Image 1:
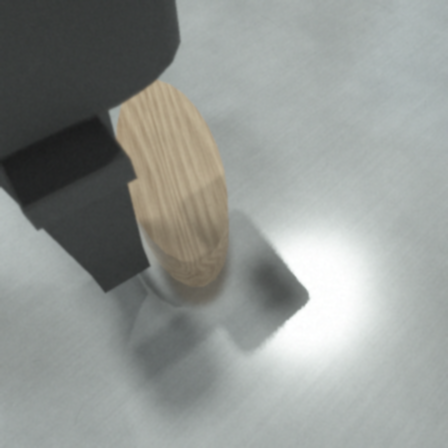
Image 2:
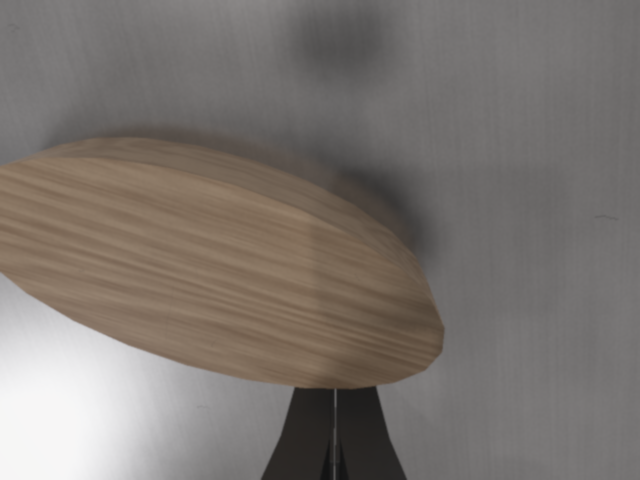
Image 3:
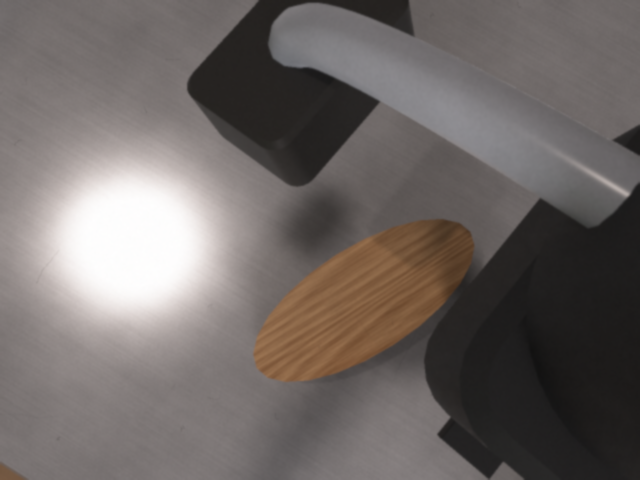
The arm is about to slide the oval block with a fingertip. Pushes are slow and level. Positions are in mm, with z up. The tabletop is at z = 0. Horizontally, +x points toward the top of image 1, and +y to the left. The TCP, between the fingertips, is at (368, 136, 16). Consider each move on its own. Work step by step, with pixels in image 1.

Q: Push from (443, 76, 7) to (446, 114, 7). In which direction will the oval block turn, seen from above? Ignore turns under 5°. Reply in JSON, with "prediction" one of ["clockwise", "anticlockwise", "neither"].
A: Center of mass: (172, 174)
Path: (249, 142) to (179, 139)
Looking along the push, its line passes 29 mm right of the center of mass.
Pushing on the right turns it counterclockwise.
Answer: {"prediction": "anticlockwise"}

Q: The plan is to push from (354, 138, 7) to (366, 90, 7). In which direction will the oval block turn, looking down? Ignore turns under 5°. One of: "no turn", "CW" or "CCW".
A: Center of mass: (172, 174)
Path: (114, 298) to (223, 274)
Looking along the push, its line passes 57 mm right of the center of mass.
Pushing on the right turns it counterclockwise.
Answer: CCW

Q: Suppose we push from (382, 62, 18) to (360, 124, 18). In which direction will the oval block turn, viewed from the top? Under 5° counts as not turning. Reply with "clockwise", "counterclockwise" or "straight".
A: Center of mass: (172, 174)
Path: (285, 228) to (142, 275)
Looking along the push, its line passes 51 mm left of the center of mass.
Pushing on the left turns it clockwise.
Answer: clockwise

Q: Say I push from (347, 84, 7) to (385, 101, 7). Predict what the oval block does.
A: Center of mass: (172, 174)
Path: (238, 314) to (200, 237)
The line of the push goes through the center of mass.
That leaves almost no lever to turn it.
Answer: It slides along with almost no turn.
